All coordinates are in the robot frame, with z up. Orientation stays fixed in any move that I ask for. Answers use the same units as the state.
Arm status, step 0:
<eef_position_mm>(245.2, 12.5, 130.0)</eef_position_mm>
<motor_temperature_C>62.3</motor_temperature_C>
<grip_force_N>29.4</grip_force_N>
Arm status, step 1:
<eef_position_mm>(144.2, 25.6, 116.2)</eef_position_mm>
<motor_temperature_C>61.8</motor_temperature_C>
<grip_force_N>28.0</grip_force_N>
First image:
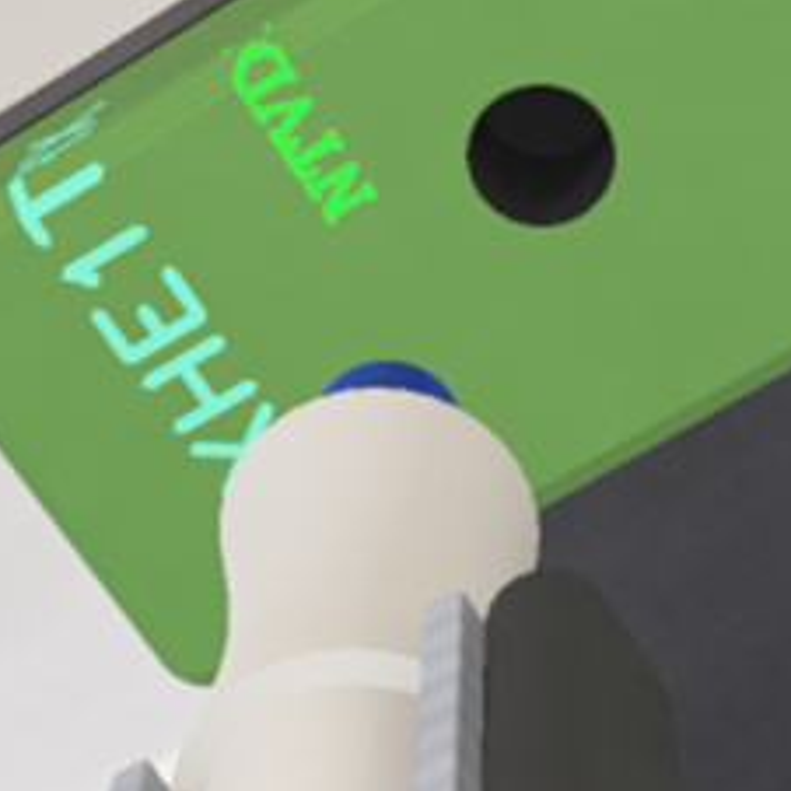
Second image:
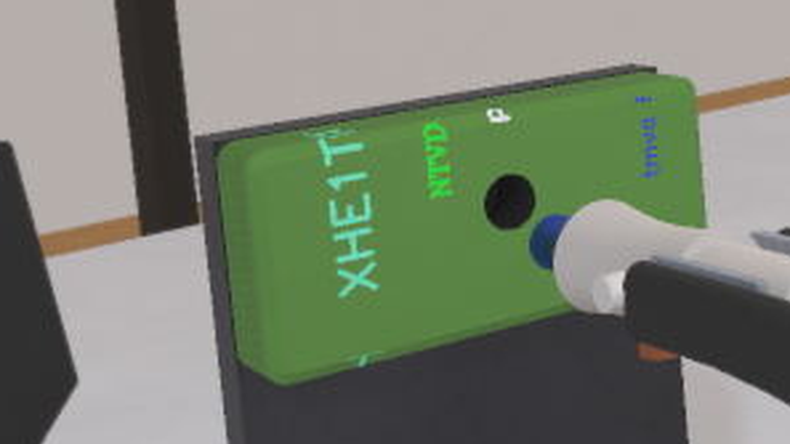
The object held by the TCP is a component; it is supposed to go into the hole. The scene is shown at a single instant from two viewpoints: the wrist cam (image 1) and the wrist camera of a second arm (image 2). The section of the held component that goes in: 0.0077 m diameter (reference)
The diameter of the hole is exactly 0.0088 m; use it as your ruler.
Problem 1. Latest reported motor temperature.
61.8 C
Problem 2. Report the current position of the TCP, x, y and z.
(144.2, 25.6, 116.2)
